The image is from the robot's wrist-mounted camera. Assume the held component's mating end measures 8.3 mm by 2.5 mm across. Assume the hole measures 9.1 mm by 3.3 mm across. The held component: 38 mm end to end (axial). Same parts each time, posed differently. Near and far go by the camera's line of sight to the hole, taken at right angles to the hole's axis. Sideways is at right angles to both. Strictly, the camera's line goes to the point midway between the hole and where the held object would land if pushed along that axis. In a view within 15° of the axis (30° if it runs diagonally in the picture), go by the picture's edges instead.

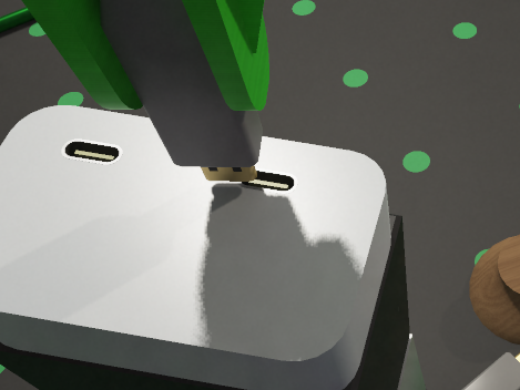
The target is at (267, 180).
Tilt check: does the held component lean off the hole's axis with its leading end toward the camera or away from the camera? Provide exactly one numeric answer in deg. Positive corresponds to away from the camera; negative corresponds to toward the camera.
+0.2
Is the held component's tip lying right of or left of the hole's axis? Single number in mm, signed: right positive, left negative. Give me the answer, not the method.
-5
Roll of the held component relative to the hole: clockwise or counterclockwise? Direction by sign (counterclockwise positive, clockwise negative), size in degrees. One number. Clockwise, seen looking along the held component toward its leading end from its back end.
+11.4

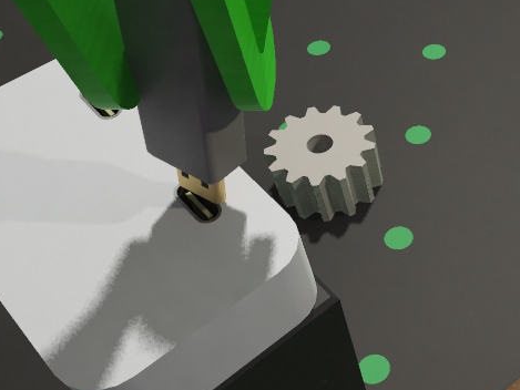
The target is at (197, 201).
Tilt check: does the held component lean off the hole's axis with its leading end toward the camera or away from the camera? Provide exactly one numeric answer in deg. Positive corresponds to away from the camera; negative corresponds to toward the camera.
-3.5
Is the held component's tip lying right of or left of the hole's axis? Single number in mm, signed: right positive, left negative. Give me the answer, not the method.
+1
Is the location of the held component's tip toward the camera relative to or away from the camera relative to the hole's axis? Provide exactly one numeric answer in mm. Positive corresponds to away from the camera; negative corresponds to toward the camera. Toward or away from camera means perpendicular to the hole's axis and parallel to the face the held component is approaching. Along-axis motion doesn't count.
+1
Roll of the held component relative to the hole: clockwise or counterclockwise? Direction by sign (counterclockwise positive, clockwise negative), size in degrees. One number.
+18.6

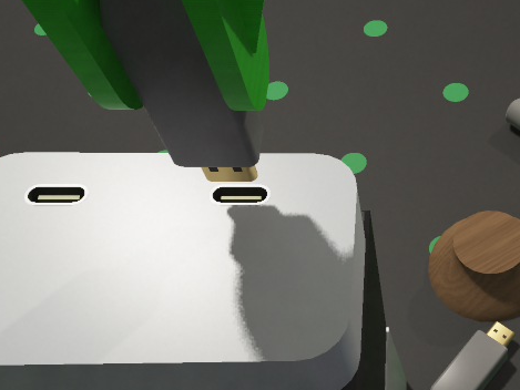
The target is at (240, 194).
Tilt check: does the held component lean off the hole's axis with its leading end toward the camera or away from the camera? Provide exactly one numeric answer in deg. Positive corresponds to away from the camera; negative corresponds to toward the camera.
0.0
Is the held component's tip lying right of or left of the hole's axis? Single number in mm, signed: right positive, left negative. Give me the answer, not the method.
0
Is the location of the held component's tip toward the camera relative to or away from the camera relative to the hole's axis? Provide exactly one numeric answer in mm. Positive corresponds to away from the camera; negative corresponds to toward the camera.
0
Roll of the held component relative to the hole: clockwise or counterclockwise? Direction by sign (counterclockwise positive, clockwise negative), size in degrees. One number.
0.0

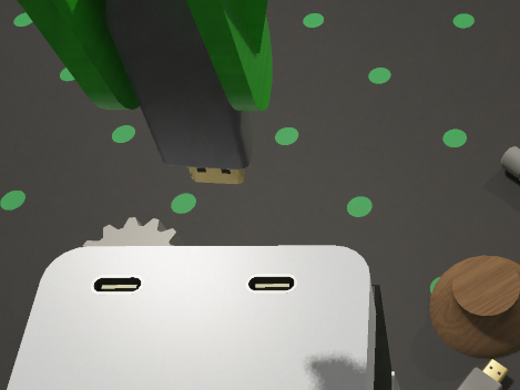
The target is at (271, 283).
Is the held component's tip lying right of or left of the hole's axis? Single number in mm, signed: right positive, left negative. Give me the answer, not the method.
-1
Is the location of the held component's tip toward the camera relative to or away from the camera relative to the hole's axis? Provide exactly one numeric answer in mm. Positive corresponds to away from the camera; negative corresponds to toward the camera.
+4
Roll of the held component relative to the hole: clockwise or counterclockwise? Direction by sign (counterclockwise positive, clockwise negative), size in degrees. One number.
0.0

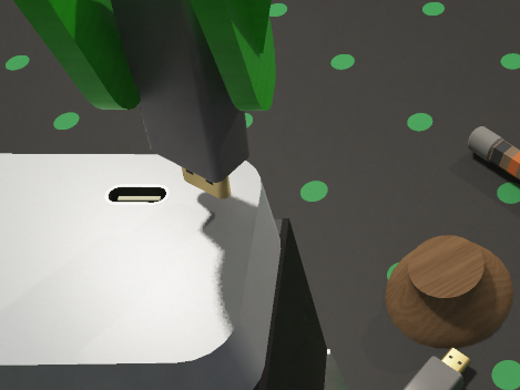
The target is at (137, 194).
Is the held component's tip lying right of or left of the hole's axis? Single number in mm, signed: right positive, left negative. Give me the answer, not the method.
+10
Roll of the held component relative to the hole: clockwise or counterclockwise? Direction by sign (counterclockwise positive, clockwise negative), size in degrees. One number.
-28.4

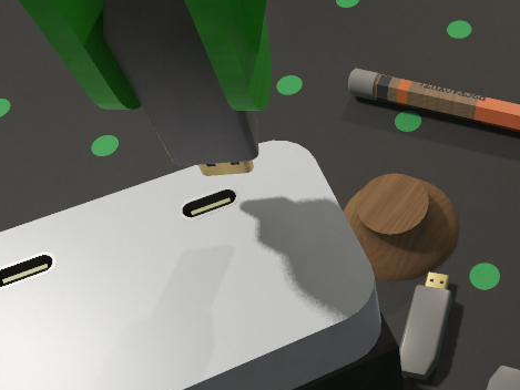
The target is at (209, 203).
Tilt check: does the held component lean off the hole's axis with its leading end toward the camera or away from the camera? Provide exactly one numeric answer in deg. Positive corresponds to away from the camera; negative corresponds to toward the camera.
+5.0
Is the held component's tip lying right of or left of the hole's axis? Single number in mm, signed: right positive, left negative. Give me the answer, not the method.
+5
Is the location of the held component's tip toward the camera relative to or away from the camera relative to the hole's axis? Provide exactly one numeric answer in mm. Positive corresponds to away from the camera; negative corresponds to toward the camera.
0
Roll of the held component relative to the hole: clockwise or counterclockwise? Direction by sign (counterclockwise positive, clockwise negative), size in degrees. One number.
-18.9

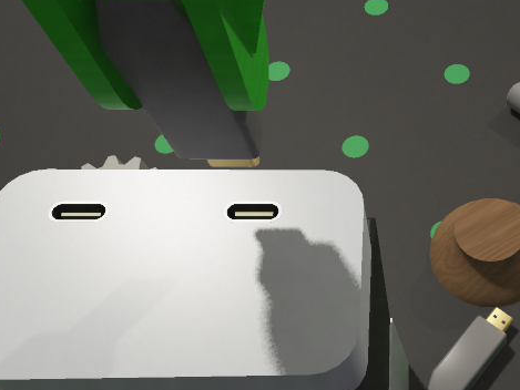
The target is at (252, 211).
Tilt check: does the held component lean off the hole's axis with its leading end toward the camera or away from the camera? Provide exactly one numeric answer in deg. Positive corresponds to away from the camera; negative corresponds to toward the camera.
+5.3
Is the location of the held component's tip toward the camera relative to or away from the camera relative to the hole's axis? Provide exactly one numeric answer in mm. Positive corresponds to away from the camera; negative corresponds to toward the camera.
+3
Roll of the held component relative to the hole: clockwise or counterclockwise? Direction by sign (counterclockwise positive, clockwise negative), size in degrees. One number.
0.0

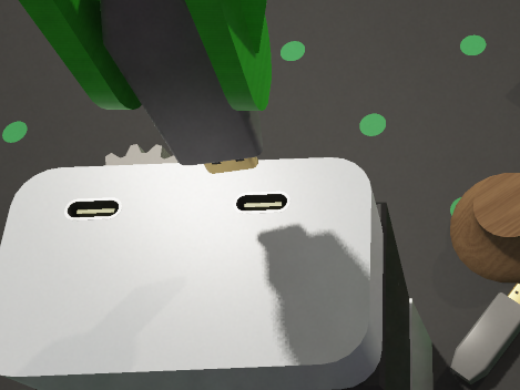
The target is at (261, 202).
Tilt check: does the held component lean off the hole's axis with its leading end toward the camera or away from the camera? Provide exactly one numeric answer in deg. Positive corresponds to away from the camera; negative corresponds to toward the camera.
+2.4
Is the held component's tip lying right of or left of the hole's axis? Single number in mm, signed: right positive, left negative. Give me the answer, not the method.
-1
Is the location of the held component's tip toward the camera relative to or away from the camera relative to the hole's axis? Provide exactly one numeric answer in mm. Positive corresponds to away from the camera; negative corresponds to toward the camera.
+2
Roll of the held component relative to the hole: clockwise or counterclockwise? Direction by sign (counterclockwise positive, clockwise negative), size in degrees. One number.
+9.0
